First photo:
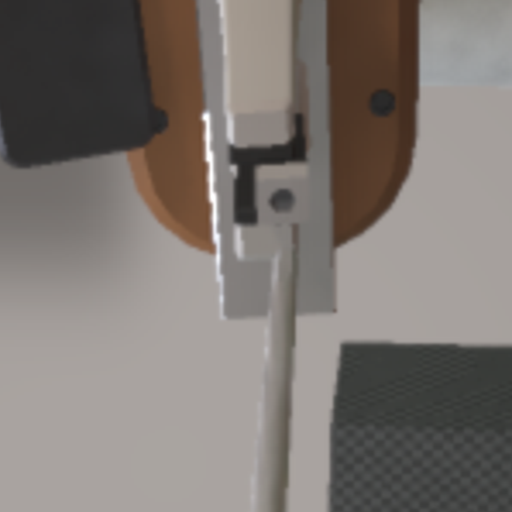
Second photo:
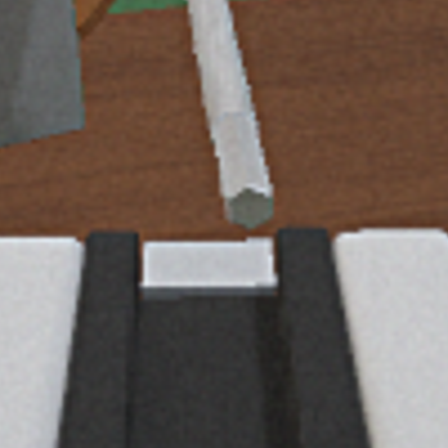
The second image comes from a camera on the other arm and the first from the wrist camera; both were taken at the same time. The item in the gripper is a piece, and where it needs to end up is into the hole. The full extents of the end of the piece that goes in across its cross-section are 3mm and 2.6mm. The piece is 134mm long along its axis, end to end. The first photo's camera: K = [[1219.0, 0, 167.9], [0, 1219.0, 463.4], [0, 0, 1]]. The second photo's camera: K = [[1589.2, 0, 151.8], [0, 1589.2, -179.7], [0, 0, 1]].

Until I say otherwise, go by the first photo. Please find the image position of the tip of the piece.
(286, 258)

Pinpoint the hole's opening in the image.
(282, 201)

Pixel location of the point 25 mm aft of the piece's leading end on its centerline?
(279, 352)

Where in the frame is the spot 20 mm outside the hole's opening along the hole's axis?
(285, 272)

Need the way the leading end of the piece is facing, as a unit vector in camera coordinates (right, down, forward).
[0.11, -0.53, 0.84]

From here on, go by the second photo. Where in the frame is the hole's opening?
(209, 304)

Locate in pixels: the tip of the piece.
(249, 208)

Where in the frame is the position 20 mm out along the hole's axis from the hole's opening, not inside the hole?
(205, 147)

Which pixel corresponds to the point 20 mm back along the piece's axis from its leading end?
(221, 73)

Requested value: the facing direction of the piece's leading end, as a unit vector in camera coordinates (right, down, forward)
[0.04, 0.23, -0.97]

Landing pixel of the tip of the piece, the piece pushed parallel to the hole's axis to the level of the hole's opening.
(258, 306)

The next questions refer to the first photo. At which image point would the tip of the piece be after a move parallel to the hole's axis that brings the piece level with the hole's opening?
(284, 219)

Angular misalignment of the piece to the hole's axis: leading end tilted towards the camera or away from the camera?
Away

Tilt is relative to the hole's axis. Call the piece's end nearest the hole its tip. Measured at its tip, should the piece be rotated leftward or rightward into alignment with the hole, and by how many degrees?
Leftward, 2°

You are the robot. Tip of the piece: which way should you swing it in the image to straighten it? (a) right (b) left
b

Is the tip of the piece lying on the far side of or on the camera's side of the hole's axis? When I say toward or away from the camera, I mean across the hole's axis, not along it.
Far side

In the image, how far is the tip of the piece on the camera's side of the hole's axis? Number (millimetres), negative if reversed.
-2.4

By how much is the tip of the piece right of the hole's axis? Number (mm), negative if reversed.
0.2
